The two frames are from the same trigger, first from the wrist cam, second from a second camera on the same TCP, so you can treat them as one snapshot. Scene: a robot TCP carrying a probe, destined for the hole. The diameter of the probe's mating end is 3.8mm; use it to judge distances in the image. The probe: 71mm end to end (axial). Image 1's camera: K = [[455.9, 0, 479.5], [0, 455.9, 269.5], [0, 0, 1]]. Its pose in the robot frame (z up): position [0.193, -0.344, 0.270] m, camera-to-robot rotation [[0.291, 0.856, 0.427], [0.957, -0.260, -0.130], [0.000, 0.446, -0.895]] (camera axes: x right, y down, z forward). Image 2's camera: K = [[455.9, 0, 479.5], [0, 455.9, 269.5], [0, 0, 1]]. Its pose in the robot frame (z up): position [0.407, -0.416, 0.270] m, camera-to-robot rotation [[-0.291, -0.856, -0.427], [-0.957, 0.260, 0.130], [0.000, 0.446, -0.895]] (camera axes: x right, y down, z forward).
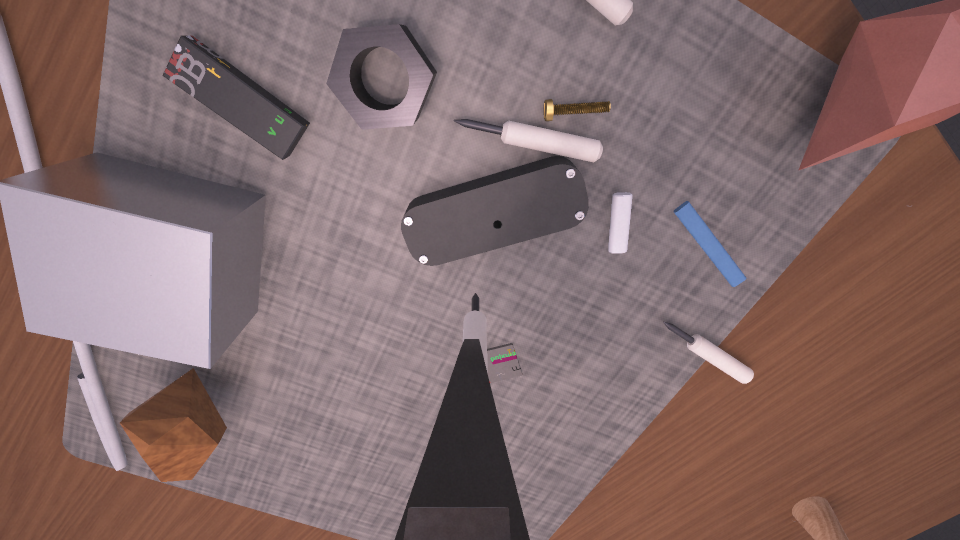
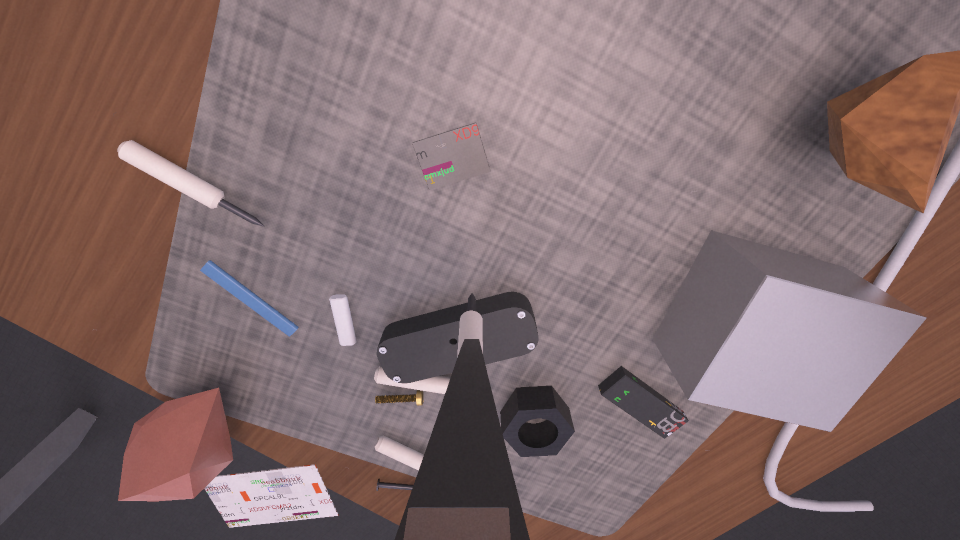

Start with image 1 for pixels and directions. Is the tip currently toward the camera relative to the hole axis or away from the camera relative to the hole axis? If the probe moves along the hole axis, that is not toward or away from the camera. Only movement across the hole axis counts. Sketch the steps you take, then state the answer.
Image 1: tip at [475, 293], hole at [497, 224]
Image 2: tip at [472, 293], hole at [453, 341]
Let g be the gap along the axis, d the offset away from image 1's camera, and s the offset to the right in image 1
s ≈ -11.8 mm
In image 1 it looks 33.0 mm out along the axis: 0.36 g + 0.93 d + 0.07 s = 33.0
In image 2 it looks -24.7 mm out along the axis: 0.58 g - 0.81 d + 0.11 s = -24.7
Solving: g = 6.8 mm, d = 33.7 mm
Answer: Away

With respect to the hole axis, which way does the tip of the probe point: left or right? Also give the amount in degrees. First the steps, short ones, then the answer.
Tip at [475, 293]
30 mm back along its center line: [475, 326]
If it were straight, that would be at [475, 326]
The difference has a component of 0.0 px left
At about 2.26 px/mm, that's 0.0 / 2.26 = 0.0 mm
Its back end leans asin(0.0 / 30) = 0° that way
Answer: 0°

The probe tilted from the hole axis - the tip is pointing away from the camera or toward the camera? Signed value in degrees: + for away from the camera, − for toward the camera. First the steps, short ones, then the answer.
Tip at [475, 293]
30 mm back along its center line: [475, 326]
If it were straight, that would be at [475, 326]
The difference has a component of 0.0 px toward the camera
At about 1.9 px/mm, that's 0.0 / 1.9 = 0.0 mm
Its back end leans asin(0.0 / 30) = 0° that way
Answer: 0
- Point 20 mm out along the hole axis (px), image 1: [499, 240]
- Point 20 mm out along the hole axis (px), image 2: [451, 364]
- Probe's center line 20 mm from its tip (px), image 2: [471, 314]
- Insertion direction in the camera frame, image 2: [0.00, -0.45, 0.89]
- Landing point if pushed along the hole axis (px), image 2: [472, 287]
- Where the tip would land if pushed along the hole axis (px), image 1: [475, 287]
